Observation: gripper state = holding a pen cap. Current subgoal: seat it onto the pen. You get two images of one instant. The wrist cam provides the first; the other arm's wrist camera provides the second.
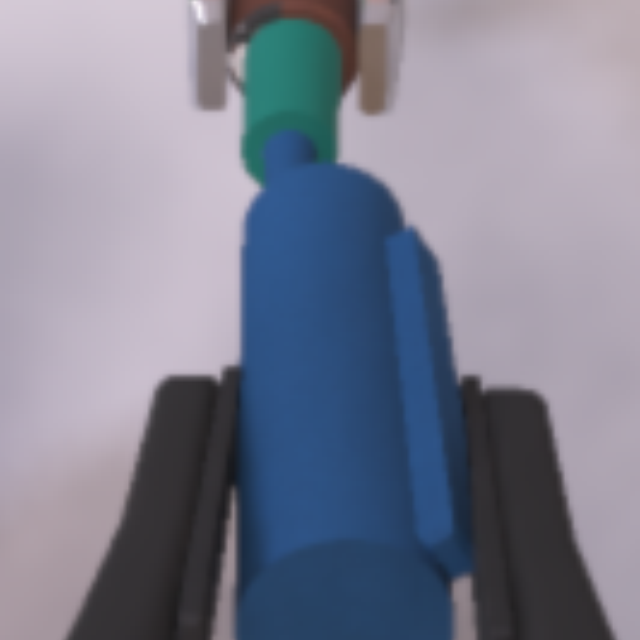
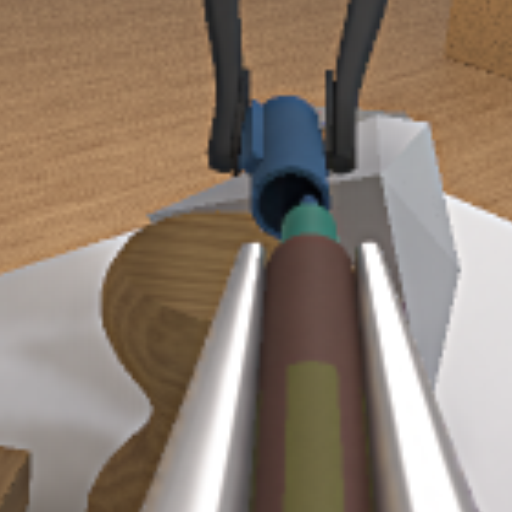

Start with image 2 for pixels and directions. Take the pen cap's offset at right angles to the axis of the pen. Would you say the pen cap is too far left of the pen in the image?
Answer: Yes
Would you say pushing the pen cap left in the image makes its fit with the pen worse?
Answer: Yes
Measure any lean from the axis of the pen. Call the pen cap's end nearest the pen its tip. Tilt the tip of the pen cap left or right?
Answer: Left
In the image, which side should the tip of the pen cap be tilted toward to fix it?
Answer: Left
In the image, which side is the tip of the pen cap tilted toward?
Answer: Right
